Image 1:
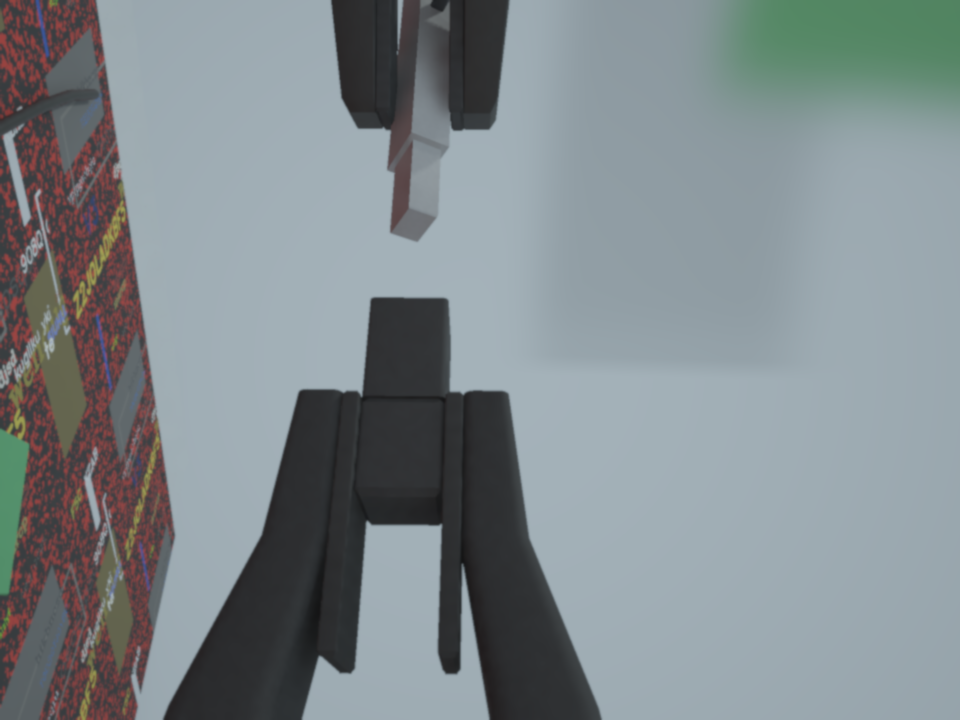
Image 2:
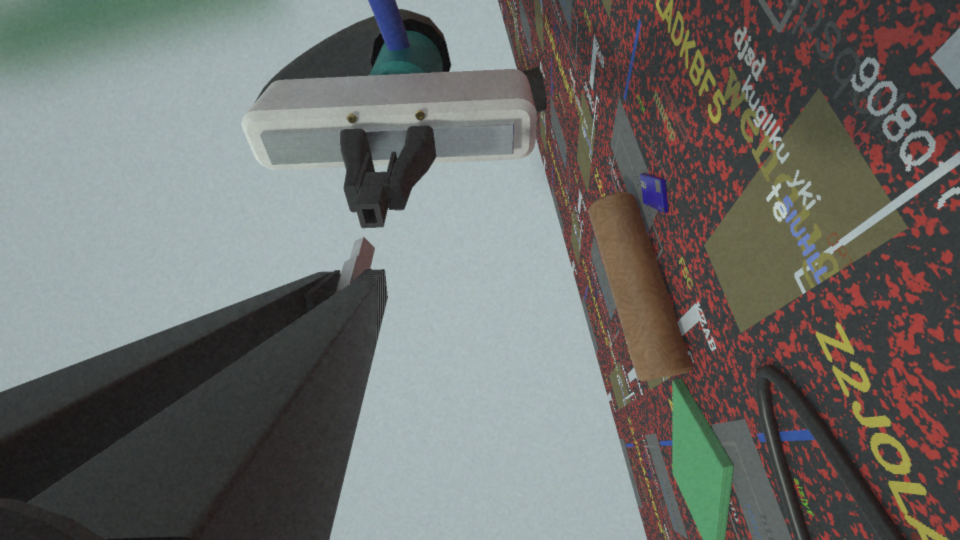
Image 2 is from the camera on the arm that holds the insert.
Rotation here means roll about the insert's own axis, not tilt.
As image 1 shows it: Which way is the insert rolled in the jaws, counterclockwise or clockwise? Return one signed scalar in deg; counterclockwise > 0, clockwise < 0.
-28.5
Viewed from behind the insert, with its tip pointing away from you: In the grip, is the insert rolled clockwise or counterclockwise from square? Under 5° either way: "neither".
Counterclockwise
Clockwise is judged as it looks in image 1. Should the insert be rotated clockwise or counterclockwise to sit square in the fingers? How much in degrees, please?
Counterclockwise, 28.5°
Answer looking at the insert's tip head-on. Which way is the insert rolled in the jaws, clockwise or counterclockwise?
Clockwise
